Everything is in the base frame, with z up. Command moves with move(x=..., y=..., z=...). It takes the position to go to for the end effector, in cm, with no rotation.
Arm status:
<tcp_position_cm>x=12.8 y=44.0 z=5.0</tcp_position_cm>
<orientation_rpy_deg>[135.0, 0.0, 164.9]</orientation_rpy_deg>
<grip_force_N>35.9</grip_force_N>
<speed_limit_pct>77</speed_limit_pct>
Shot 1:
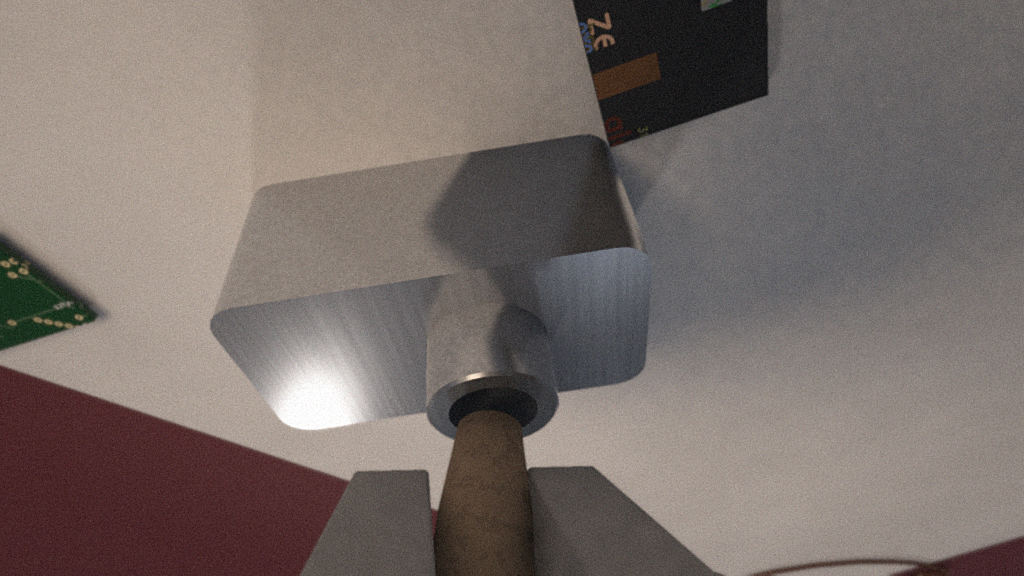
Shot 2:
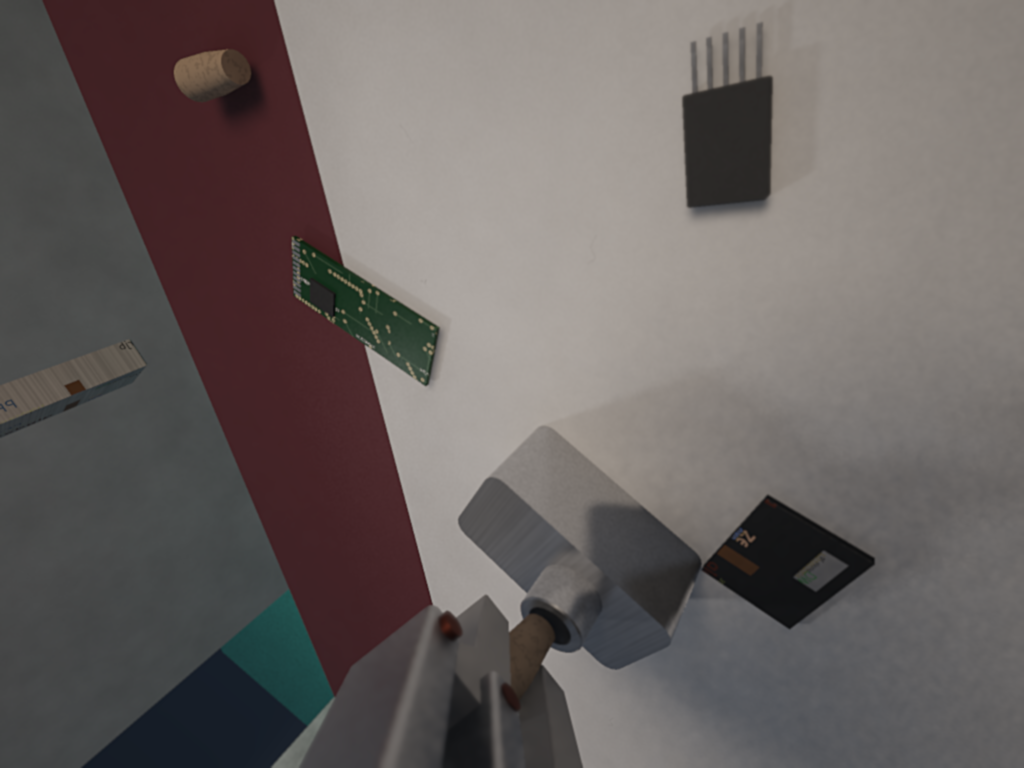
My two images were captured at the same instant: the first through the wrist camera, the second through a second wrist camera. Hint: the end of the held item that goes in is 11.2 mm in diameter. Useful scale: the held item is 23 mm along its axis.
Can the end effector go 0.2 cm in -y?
move(x=12.8, y=43.8, z=5.0)

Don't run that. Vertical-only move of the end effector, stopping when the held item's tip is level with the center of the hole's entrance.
move(x=12.8, y=44.0, z=4.9)
